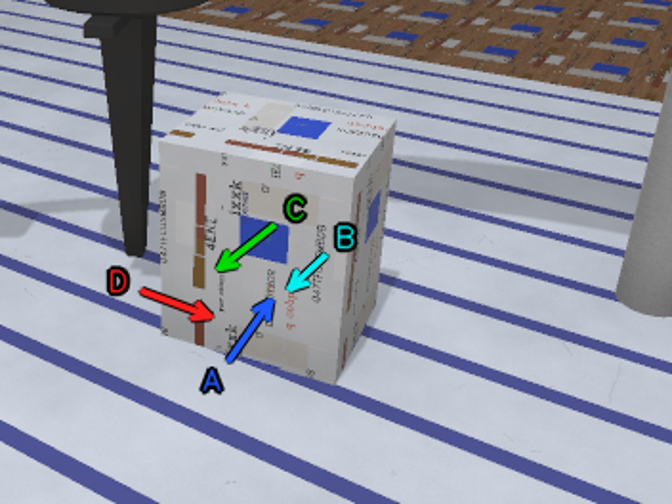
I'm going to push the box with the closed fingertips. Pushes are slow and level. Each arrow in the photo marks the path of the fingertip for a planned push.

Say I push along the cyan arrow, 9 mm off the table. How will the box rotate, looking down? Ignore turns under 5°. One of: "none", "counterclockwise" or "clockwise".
none
